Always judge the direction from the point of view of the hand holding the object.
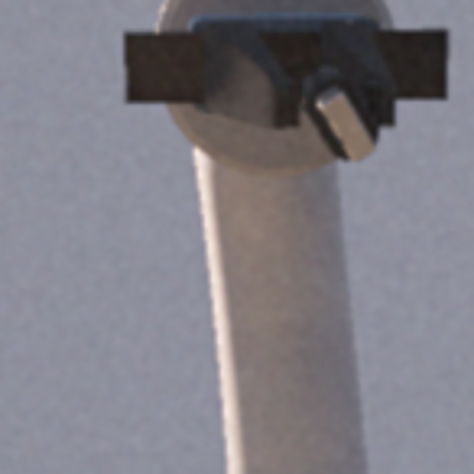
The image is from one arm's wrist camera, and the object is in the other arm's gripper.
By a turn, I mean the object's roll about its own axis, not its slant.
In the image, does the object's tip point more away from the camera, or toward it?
toward
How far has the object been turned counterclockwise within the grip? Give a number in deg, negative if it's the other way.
-31.3
